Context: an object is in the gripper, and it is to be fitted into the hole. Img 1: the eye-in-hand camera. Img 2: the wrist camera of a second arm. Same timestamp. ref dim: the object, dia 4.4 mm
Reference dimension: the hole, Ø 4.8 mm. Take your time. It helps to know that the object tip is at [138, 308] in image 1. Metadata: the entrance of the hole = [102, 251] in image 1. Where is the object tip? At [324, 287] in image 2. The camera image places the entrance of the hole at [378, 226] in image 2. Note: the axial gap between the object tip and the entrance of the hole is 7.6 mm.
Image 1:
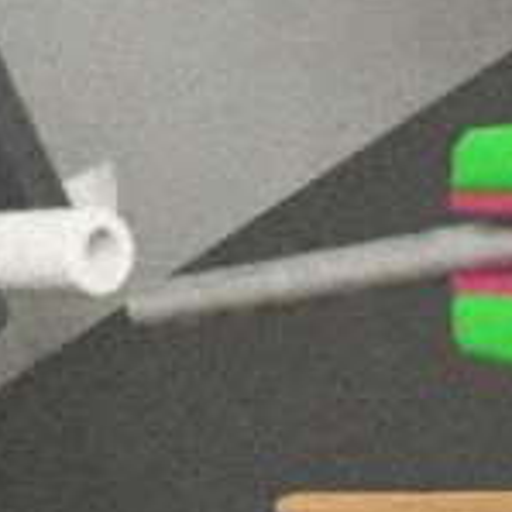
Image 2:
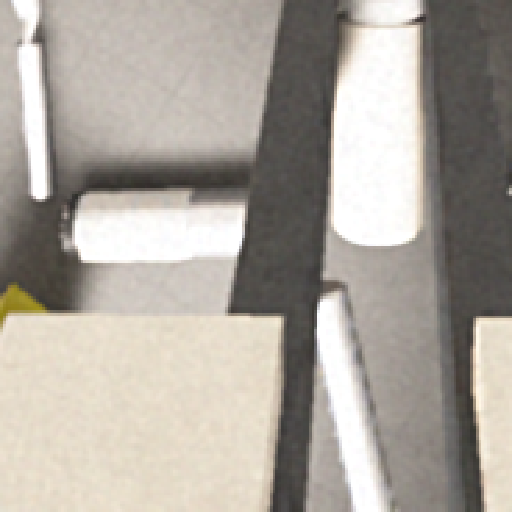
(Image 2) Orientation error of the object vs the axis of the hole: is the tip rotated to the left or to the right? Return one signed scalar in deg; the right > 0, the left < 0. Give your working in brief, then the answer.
Tip at [324, 287]
20 mm back along its center line: [366, 474]
If it were straight, that would be at [322, 480]
The difference has a component of 44.4 px to the right
At about 9.96 px/mm, that's 44.4 / 9.96 = 4.5 mm
Its back end leans asin(4.5 / 20) = 13° that way, so its tip points to the left
Answer: -13
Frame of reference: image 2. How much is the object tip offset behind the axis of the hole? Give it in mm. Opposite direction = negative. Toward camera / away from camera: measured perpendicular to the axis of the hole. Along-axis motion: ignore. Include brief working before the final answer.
Image 2: tip at [324, 287], hole at [378, 226]
Image 1: tip at [138, 308], hole at [102, 251]
Let g be the gap along the axis, d the offset away from image 2's camera, and s the offset to the right in image 2
s ≈ -5.2 mm
In image 2 it looks 5.8 mm out along the axis: 0.92 g - 0.4 d - 0.01 s = 5.8
In image 1 it looks 5.3 mm across the axis (down is positive): 0.82 d - 0.57 s = 5.3
Solving: g = 7.5 mm, d = 2.8 mm
Answer: +2.8
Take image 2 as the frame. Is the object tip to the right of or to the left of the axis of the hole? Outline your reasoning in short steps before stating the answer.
Tip at [324, 287], hole at [378, 226]
Gap along the axis ≈ 7.6 mm
Pushed straight in, it lands at [325, 213]
Its miss has a component of 52.7 px to the left
Scale that way ≈ 10.18 px/mm
Offset = 52.7 / 10.18 = 5.2 mm
Answer: left
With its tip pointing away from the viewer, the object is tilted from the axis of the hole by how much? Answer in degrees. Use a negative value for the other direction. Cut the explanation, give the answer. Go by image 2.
-1
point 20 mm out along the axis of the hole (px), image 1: [252, 245]
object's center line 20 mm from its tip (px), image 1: [322, 276]
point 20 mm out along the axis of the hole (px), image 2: [375, 424]
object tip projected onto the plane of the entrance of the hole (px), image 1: [85, 308]
